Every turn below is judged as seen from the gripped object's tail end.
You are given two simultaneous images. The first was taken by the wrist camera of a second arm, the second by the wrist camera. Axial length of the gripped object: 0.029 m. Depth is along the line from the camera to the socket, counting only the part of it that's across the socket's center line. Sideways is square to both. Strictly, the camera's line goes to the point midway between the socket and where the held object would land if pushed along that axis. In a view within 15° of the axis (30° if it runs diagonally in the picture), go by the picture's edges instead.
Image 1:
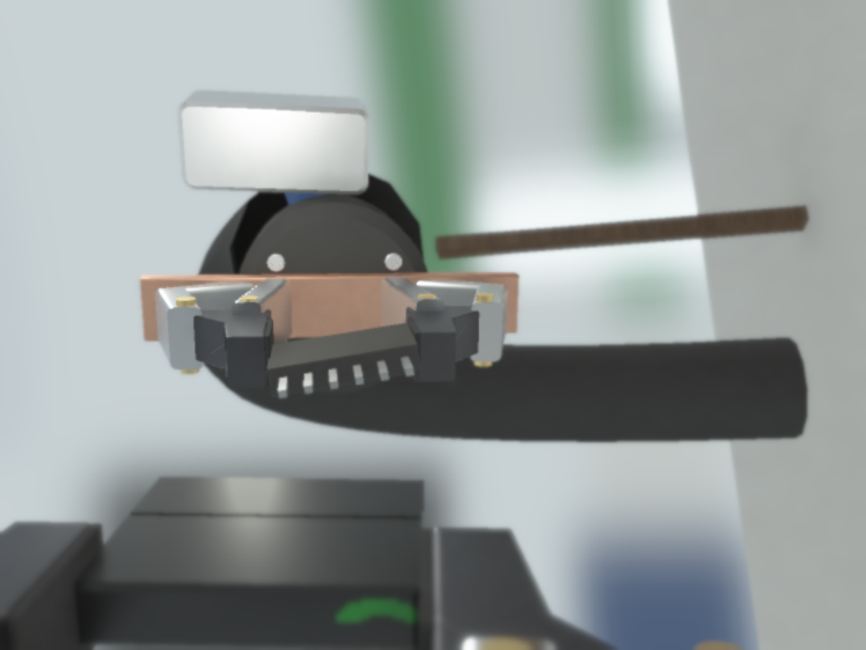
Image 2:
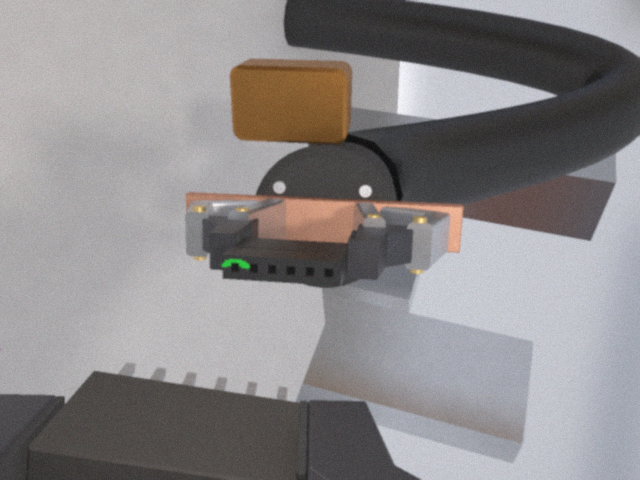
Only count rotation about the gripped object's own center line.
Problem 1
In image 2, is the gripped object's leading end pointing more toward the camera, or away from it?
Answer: away

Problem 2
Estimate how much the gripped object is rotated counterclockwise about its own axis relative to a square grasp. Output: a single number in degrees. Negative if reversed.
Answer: -8

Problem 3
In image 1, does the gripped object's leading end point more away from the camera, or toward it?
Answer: toward
